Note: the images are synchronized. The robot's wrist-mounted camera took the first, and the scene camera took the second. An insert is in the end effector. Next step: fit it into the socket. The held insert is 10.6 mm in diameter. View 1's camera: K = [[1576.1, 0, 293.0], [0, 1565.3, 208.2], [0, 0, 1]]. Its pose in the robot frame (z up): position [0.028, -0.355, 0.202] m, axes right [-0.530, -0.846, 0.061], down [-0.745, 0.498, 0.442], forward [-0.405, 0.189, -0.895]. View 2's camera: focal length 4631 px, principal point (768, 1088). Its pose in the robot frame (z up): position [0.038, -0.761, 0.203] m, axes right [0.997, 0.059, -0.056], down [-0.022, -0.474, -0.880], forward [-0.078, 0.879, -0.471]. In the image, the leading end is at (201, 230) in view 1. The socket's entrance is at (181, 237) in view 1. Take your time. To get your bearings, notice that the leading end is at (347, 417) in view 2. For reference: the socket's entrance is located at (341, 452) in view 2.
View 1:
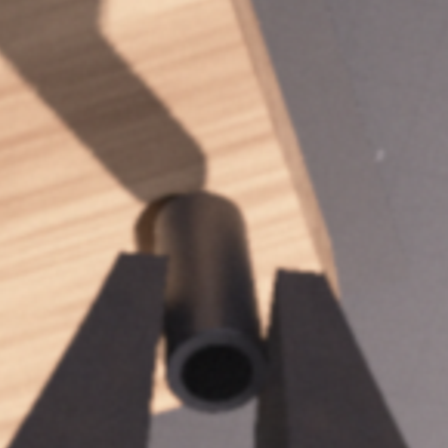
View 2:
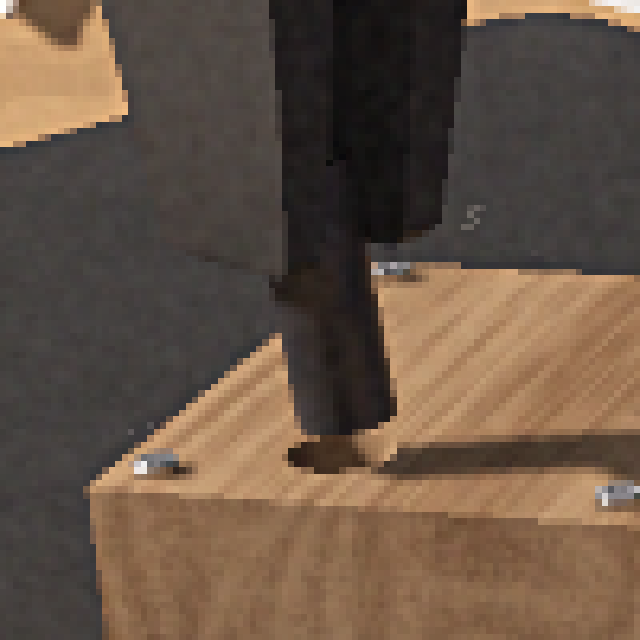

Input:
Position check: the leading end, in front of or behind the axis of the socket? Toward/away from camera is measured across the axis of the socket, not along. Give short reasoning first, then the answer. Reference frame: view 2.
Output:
View 2: leading end at (347, 417), socket at (341, 452)
View 1: leading end at (201, 230), socket at (181, 237)
Let g be the gap along the axis, d the offset away from view 2's camera, and s the offset to the right in view 2
s ≈ 1.0 mm
In view 2 it looks 3.5 mm out along the axis: 0.94 g + 0.34 d = 3.5
In view 1 it looks 2.3 mm across the axis (right is positive): -0.72 d - 0.7 s = 2.3
Solving: g = 5.2 mm, d = -4.2 mm
Answer: in front
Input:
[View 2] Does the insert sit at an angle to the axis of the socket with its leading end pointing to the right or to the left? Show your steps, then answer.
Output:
Leading end at (347, 417)
10 mm back along its center line: (330, 325)
If it were straight, that would be at (338, 325)
The difference has a component of 7.8 px to the left
At about 9.79 px/mm, that's 7.8 / 9.79 = 0.8 mm
Its tail end leans asin(0.8 / 10) = 5° that way, so its leading end points to the right
Answer: right
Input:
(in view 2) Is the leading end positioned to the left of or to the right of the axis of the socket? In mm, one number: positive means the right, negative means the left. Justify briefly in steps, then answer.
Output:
Leading end at (347, 417), socket at (341, 452)
Gap along the axis ≈ 5.2 mm
Pushed straight in, it lands at (352, 465)
Its miss has a component of 9.5 px to the right
Scale that way ≈ 9.61 px/mm
Offset = 9.5 / 9.61 = 1.0 mm
Answer: 1.0
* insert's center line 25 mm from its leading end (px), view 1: (215, 356)
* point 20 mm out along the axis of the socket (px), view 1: (181, 322)
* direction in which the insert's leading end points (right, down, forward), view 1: [-0.11, -0.50, 0.86]
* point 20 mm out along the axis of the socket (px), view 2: (322, 268)
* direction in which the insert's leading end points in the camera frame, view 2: [0.14, 0.87, 0.47]
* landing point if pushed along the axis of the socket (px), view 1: (200, 210)
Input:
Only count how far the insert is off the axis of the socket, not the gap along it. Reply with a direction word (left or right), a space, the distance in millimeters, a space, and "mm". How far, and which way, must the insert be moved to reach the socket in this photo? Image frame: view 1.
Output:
left 2.3 mm
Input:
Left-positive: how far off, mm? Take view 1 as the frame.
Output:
-2.3 mm
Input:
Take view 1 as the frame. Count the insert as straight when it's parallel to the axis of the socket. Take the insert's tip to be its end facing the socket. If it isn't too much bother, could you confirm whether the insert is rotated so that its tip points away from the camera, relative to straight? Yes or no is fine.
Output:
No
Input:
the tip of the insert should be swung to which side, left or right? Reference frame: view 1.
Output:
right
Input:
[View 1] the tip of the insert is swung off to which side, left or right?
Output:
left
